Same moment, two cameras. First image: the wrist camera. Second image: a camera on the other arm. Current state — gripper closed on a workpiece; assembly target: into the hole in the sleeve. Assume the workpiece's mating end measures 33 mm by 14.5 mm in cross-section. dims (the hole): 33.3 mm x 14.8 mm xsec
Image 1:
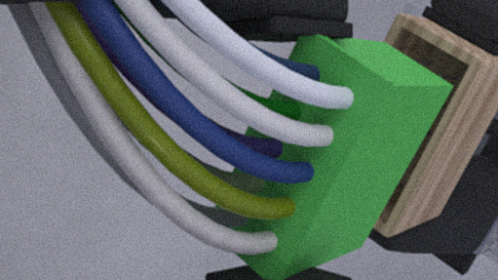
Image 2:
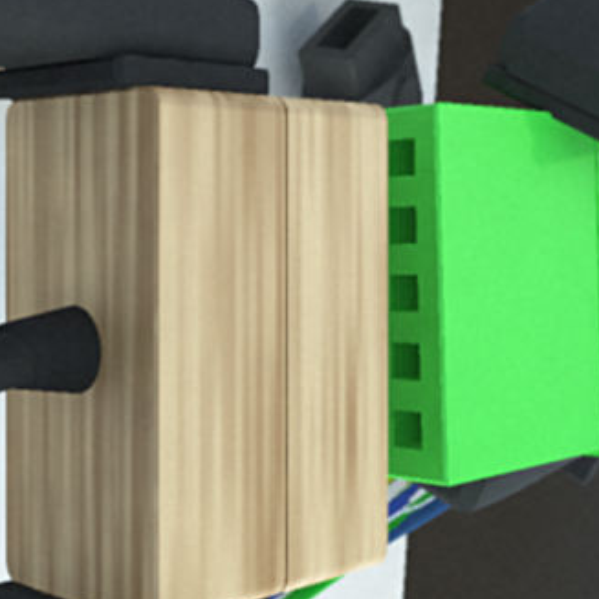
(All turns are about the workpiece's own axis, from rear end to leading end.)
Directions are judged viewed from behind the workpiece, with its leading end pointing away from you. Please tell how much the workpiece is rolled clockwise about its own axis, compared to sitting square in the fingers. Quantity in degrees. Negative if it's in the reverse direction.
30.7
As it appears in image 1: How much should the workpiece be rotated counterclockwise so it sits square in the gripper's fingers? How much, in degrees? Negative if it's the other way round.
30.7
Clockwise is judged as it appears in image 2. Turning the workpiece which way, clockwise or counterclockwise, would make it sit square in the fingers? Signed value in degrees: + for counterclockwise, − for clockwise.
-30.7
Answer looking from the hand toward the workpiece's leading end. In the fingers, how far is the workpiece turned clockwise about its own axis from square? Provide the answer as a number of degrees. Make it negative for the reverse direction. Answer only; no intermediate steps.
30.7
